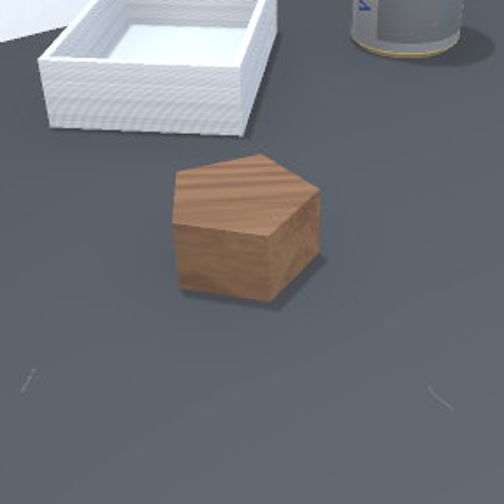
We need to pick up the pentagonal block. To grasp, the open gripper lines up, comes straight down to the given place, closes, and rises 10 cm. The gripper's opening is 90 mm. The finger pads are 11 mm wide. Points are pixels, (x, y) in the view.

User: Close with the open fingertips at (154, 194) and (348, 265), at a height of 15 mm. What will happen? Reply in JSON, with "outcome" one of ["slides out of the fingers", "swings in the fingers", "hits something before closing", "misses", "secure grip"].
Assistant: {"outcome": "secure grip"}
